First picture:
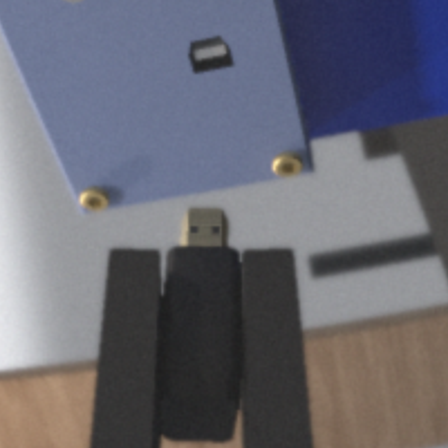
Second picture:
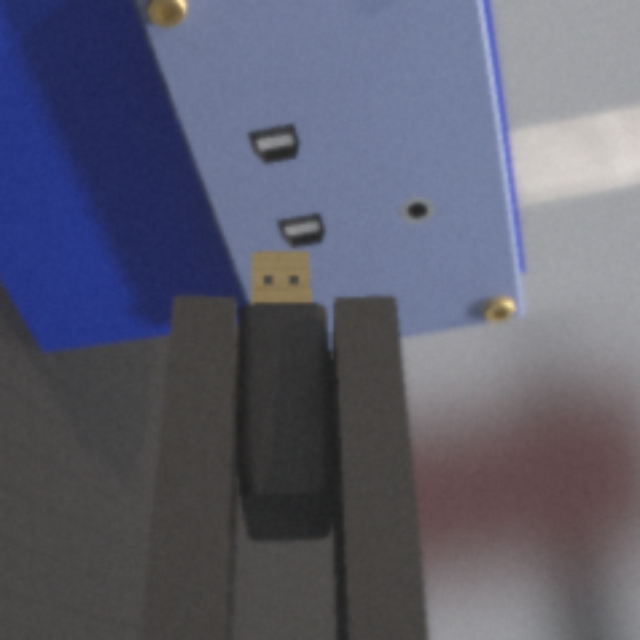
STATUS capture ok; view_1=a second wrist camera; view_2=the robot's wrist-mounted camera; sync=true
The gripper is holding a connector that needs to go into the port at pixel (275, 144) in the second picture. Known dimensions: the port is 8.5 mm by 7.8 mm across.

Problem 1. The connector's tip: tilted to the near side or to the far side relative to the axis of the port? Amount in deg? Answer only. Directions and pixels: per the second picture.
near side, 1.7 deg
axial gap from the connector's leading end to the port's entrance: 39.1 mm
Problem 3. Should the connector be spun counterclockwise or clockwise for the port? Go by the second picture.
Counterclockwise
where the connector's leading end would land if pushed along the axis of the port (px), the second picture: (281, 106)
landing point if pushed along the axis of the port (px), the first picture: (204, 88)
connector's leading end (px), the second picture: (280, 268)
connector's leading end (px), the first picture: (205, 222)
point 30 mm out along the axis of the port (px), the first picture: (211, 150)
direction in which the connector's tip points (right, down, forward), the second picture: [-0.03, -0.63, 0.78]
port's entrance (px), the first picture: (209, 54)
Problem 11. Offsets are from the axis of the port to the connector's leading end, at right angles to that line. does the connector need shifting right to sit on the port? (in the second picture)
no
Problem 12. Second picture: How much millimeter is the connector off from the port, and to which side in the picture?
0.9 mm to the right
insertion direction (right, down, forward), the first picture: [0.00, -0.61, 0.80]
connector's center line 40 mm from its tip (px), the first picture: (198, 417)
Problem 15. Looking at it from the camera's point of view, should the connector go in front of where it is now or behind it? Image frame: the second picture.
behind
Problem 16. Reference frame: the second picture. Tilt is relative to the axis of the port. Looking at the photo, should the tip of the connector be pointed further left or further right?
It should be pointed further right.
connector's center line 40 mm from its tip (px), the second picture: (288, 513)
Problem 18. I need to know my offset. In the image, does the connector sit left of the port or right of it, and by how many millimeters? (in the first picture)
Left of it, 1.1 mm
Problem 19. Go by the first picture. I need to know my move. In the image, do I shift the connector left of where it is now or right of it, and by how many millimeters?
Right of it, 1.1 mm
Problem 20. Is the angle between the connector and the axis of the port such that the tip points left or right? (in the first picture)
right
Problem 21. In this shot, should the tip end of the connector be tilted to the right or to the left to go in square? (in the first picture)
It should be tilted to the left.
